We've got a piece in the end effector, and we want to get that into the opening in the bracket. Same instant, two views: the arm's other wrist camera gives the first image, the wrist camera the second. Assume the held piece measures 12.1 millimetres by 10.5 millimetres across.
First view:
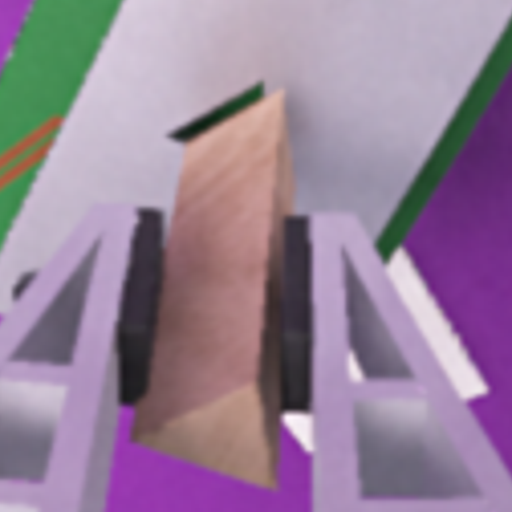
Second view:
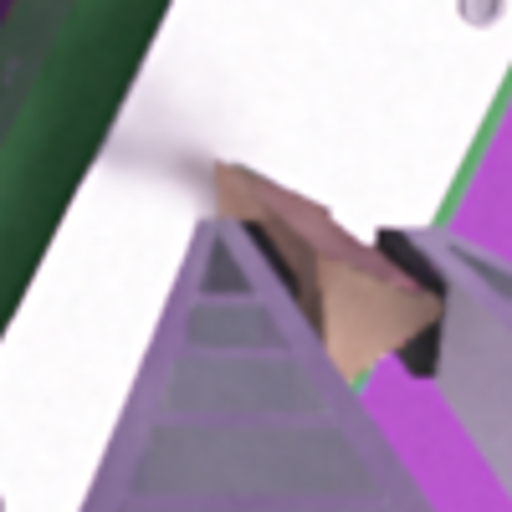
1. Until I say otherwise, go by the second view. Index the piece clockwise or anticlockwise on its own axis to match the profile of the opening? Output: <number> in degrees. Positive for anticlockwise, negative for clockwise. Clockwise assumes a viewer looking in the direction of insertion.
-1
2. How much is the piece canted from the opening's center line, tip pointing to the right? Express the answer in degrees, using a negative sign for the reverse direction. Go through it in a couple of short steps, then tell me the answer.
Tip at (251, 209)
30 mm back along its center line: (321, 277)
If it were straight, that would be at (317, 280)
The difference has a component of 4.3 px to the right
At about 11.22 px/mm, that's 4.3 / 11.22 = 0.4 mm
Its tail end leans asin(0.4 / 30) = 1° that way, so its tip points to the left
Answer: -1
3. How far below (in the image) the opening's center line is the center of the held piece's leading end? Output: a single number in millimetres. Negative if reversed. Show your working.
Tip at (251, 209), opening at (270, 214)
Gap along the axis ≈ 0.2 mm
Pushed straight in, it lands at (251, 209)
Its miss has a component of 6.2 px toward the top of the picture
Scale that way ≈ 9.54 px/mm
Offset = 6.2 / 9.54 = 0.6 mm
Answer: -0.6
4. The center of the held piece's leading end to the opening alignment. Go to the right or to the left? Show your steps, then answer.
Tip at (251, 209), opening at (270, 214)
Gap along the axis ≈ 0.2 mm
Pushed straight in, it lands at (251, 209)
Its miss has a component of 19.8 px to the left
Scale that way ≈ 9.55 px/mm
Offset = 19.8 / 9.55 = 2.1 mm
Answer: Right
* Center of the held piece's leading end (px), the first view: (254, 140)
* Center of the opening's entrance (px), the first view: (233, 133)
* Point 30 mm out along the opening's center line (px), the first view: (212, 313)
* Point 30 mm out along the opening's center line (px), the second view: (339, 286)
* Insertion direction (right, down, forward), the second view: [-0.03, -0.07, 1.00]
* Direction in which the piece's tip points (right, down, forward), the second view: [-0.04, -0.06, 1.00]
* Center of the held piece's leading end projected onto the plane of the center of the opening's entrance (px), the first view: (254, 139)
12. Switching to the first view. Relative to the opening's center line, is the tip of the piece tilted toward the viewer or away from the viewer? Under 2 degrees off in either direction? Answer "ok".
ok
